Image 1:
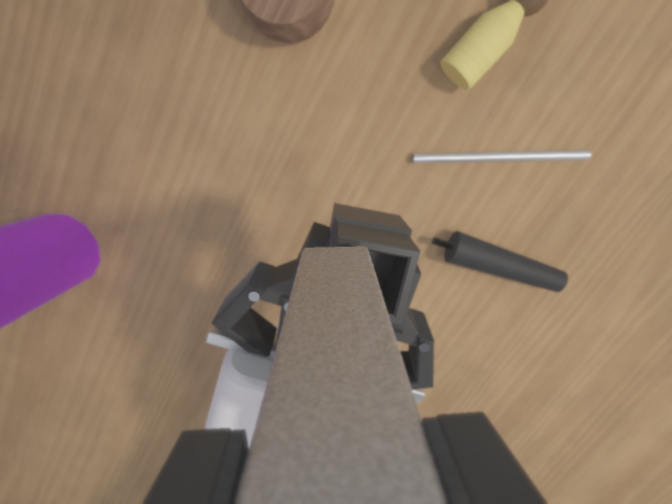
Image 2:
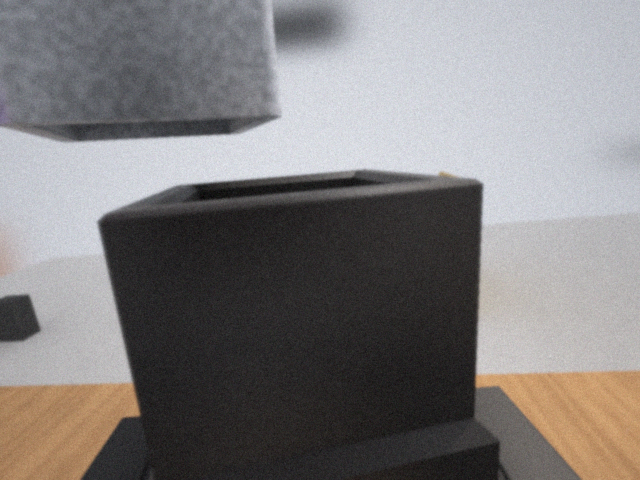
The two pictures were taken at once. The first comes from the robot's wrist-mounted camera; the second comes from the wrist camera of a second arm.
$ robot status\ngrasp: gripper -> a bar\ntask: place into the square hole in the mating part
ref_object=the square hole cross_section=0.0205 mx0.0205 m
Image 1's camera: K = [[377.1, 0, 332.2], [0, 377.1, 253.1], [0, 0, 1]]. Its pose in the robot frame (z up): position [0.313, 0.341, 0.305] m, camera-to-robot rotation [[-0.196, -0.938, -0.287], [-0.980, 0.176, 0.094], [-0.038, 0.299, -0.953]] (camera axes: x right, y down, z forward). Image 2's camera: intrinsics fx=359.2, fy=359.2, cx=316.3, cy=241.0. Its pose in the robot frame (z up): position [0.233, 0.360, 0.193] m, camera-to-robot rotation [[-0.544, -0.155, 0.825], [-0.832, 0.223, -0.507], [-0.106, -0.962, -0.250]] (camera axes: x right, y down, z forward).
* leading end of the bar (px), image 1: [335, 278]
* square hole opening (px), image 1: [370, 282]
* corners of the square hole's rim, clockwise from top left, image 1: [346, 247], [408, 258], [393, 315], [334, 305]
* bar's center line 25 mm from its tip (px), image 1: [336, 314]
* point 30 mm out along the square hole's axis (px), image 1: [381, 327]
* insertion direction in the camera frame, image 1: [0.00, -0.30, 0.95]
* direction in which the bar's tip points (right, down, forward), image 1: [0.00, -0.30, 0.96]
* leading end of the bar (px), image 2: [158, 130]
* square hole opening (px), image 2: [286, 182]
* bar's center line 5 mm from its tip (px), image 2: [149, 76]
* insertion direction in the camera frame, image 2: [0.07, 0.97, 0.24]
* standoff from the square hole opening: 6.0 mm
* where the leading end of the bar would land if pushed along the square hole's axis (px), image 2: [169, 191]
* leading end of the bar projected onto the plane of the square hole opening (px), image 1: [335, 271]
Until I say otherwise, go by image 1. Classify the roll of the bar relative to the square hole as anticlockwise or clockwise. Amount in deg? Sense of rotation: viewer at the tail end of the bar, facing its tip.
anticlockwise, 12°
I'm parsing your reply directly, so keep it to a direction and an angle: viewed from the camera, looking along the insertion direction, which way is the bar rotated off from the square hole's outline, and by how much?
counterclockwise 12°
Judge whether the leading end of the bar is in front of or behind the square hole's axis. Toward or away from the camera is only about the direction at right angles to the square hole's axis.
in front
